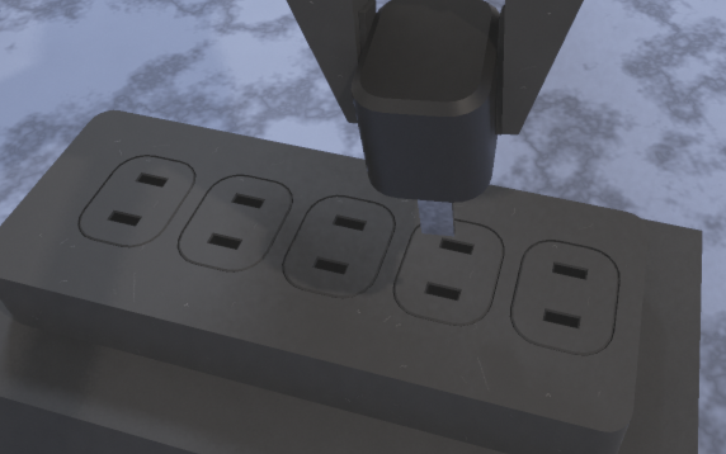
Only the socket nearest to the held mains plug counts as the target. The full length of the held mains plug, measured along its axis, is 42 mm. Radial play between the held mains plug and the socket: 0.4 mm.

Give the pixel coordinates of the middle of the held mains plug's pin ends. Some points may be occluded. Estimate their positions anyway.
[443, 206]
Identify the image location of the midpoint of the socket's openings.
[449, 268]
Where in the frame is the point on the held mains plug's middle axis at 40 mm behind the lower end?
[429, 53]
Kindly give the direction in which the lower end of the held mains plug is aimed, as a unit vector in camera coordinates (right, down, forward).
[0.06, 0.70, 0.71]
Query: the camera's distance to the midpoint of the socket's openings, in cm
17.6 cm
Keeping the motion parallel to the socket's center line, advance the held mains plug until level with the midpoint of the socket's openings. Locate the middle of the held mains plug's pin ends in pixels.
[443, 286]
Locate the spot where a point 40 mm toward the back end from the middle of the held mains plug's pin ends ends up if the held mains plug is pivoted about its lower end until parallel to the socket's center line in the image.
[443, 50]
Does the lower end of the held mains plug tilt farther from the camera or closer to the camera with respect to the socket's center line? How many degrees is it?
Farther, 1°
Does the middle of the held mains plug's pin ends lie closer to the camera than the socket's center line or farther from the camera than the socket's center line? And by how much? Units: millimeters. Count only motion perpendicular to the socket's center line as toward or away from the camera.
Closer, 4.9 mm
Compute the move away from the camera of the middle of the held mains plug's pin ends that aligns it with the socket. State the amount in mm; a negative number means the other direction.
4.9
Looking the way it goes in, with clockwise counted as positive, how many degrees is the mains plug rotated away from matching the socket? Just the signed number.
-6
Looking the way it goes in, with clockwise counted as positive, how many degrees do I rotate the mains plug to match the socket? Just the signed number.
+6
